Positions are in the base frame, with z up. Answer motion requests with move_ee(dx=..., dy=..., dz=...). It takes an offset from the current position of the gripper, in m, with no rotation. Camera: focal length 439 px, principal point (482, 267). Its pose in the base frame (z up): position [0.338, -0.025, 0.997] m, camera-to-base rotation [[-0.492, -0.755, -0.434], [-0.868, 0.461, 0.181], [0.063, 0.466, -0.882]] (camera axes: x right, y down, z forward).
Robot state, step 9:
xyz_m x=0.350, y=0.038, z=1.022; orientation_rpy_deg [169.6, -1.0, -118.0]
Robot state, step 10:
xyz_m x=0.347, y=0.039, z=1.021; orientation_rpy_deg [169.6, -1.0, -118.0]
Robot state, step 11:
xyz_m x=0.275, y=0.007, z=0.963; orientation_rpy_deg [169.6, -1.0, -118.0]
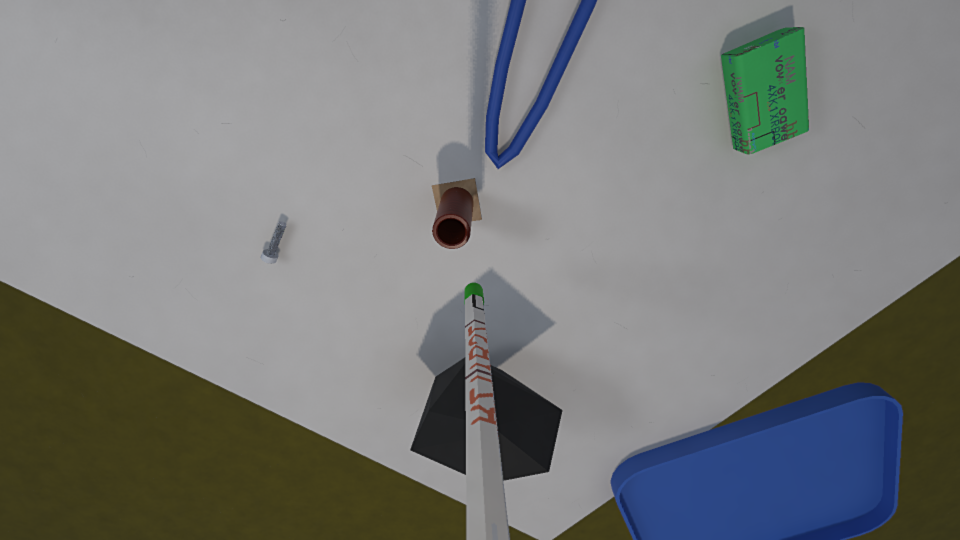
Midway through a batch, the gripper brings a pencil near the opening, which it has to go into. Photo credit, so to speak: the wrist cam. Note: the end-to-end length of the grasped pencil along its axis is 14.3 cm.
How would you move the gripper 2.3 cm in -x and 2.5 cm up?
move_ee(dx=-0.023, dy=0.000, dz=0.025)
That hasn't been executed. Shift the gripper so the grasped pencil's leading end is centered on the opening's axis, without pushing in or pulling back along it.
move_ee(dx=0.023, dy=-0.002, dz=-0.001)
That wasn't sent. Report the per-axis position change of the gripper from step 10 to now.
x=-0.072, y=-0.032, z=-0.058
